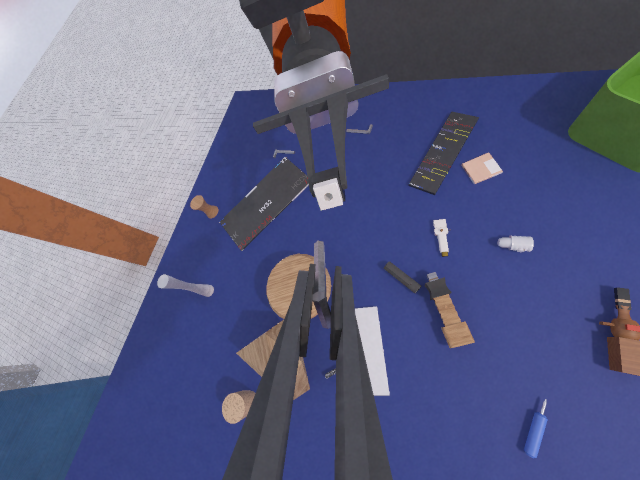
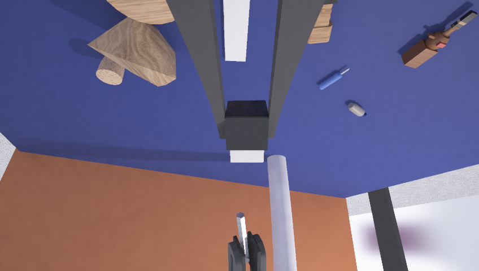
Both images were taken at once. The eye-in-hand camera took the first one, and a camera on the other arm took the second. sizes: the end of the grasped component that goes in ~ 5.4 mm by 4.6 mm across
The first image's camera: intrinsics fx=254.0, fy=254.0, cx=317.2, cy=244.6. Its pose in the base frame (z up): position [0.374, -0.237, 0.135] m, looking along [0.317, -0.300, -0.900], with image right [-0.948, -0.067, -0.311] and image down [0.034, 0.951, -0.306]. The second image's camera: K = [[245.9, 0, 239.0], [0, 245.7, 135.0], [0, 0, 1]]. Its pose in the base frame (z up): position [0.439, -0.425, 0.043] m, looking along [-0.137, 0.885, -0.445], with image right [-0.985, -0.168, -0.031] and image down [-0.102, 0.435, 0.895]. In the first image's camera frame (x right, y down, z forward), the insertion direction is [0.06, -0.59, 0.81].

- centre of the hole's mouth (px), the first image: (328, 197)
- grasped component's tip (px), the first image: (319, 244)
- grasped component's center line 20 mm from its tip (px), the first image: (319, 270)
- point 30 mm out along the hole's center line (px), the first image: (326, 221)
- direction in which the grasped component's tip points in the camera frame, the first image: [0.00, -0.56, 0.83]
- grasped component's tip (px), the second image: (240, 215)
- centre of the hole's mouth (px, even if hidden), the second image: (247, 153)
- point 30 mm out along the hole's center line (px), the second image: (247, 199)
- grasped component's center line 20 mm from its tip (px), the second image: (243, 238)
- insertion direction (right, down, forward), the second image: [-0.02, -0.87, -0.48]
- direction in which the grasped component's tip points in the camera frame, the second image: [-0.09, -0.88, -0.47]
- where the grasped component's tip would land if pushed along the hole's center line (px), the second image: (238, 149)
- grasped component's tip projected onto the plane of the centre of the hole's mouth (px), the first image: (323, 203)
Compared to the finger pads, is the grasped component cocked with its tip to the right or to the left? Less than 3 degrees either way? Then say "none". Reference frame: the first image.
left
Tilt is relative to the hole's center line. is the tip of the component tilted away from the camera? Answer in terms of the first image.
yes
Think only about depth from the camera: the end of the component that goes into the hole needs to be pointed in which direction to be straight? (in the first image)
Toward the camera
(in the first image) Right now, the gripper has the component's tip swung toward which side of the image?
Left
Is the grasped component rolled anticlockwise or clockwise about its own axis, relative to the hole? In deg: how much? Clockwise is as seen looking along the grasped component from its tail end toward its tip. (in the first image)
Hard to tell from this view: somewhere between 25 degrees clockwise and 6 degrees anticlockwise. A closer look or another angle would help.
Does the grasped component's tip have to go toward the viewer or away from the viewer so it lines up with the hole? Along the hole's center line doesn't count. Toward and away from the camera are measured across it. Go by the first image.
toward
